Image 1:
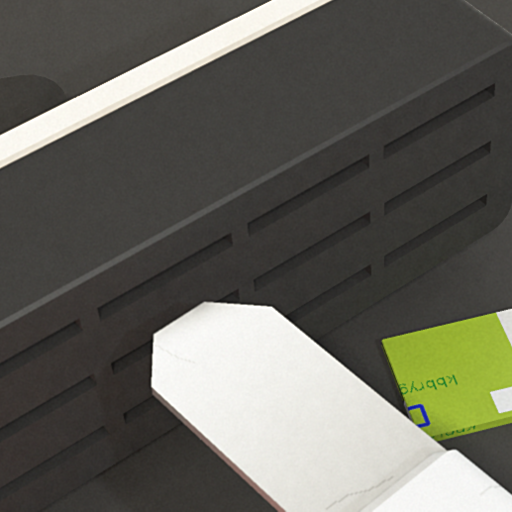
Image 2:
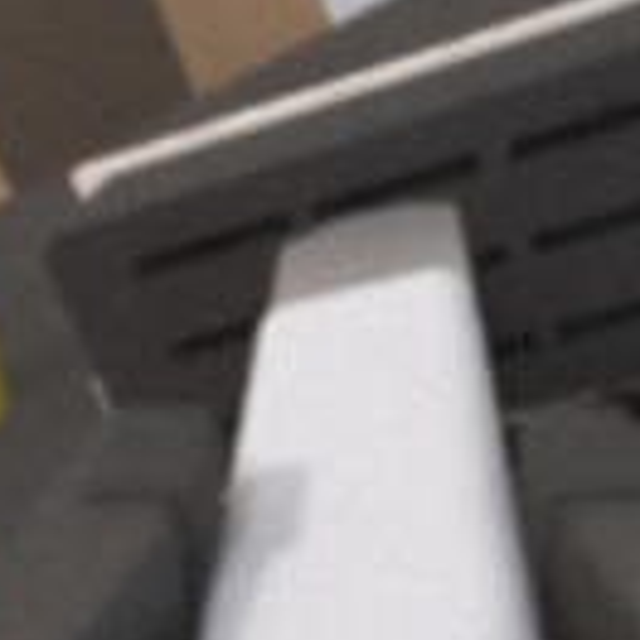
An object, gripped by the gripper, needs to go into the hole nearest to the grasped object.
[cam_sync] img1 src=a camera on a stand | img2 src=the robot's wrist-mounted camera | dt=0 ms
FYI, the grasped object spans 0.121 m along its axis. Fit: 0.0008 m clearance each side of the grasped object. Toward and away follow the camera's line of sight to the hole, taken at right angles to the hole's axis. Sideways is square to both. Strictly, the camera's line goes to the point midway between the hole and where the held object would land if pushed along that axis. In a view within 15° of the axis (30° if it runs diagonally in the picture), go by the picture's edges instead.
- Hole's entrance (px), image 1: (166, 276)
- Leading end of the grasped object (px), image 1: (179, 319)
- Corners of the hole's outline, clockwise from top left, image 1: (97, 308), (231, 232), (232, 245), (100, 321)
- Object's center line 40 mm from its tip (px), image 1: (363, 480)
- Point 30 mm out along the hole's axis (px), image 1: (279, 399)
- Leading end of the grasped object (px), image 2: (369, 216)
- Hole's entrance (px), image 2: (394, 188)
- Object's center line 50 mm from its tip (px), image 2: (369, 344)
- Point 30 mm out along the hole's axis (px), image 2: (372, 259)
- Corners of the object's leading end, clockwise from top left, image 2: (333, 222), (404, 205), (405, 210), (335, 228)
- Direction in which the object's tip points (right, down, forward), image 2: [0.00, -0.41, 0.91]
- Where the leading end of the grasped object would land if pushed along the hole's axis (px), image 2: (375, 199)
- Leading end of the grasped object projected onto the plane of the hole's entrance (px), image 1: (151, 287)

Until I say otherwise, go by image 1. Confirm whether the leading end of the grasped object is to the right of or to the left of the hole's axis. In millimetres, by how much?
Left, 3.1 mm

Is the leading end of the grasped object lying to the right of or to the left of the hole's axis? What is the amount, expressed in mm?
Left, 3.1 mm

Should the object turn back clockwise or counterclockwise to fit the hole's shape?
counterclockwise

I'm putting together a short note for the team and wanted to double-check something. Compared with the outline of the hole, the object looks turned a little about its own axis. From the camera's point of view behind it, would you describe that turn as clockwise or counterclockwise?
Clockwise

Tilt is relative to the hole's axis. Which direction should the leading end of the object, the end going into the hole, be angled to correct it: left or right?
right

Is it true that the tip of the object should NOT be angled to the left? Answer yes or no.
yes

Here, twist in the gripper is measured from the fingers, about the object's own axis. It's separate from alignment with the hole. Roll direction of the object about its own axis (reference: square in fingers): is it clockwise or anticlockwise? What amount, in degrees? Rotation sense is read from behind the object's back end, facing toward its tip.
Anticlockwise, 15 degrees

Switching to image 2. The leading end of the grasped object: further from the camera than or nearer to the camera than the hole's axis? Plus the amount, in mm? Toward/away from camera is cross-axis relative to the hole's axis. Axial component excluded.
Further, 2.3 mm
